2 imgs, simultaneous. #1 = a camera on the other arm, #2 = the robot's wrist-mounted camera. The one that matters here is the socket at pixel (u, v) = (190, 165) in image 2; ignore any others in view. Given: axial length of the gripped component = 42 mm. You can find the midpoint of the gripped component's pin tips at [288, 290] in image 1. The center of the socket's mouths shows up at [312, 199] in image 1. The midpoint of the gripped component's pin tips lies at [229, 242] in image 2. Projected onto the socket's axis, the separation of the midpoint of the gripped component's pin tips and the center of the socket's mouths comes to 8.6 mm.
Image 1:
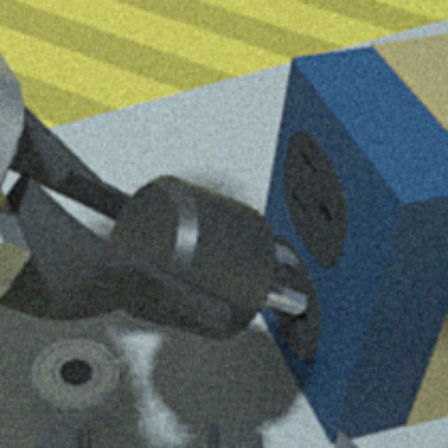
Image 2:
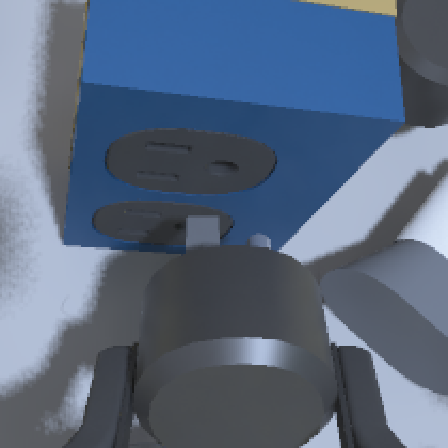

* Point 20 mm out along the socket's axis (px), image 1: [232, 214]
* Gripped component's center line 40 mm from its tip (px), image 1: [148, 244]
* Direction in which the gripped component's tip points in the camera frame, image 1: [0.81, 0.30, 0.50]
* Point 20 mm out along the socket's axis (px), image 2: [187, 270]
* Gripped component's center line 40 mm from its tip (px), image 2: [236, 406]
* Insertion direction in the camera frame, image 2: [0.00, -0.91, 0.41]
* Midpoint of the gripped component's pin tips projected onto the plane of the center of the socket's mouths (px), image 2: [229, 202]
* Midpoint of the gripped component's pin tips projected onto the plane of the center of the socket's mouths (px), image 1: [322, 283]

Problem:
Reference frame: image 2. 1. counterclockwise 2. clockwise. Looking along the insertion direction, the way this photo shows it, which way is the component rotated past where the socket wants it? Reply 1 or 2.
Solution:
1

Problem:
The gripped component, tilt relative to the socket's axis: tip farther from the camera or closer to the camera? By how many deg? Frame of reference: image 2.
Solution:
Farther, 31°

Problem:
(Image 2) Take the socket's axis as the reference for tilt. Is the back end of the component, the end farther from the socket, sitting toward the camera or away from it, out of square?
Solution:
Toward the camera

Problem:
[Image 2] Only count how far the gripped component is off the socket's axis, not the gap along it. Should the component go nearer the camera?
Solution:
Yes

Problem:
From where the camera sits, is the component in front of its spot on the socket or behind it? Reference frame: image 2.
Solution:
behind

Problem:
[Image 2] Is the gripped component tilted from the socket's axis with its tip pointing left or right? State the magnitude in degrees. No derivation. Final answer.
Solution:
Left, 1°

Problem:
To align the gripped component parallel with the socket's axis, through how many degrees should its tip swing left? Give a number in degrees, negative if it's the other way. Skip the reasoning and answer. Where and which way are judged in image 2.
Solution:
-1

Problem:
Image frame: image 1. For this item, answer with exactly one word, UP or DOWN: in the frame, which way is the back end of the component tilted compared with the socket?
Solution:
UP

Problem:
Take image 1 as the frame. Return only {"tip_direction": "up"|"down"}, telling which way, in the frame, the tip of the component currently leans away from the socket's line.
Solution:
{"tip_direction": "down"}
